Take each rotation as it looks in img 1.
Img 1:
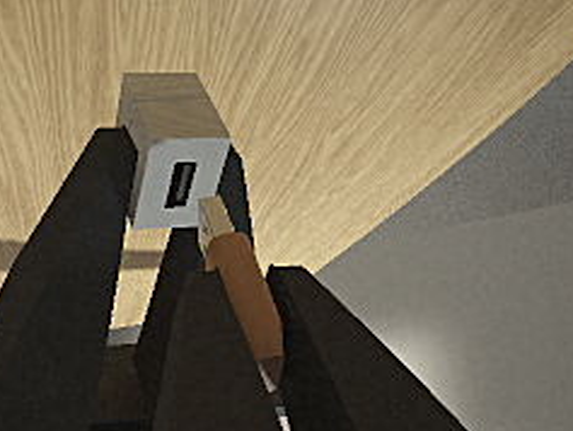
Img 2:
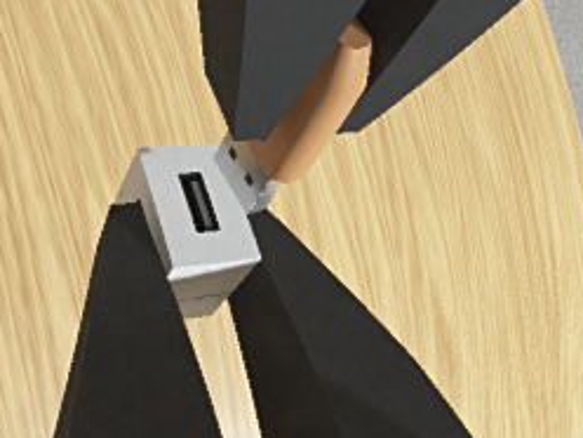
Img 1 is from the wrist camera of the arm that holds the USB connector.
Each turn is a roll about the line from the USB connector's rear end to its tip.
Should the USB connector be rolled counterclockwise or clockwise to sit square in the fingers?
clockwise
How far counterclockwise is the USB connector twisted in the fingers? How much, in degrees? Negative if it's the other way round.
12
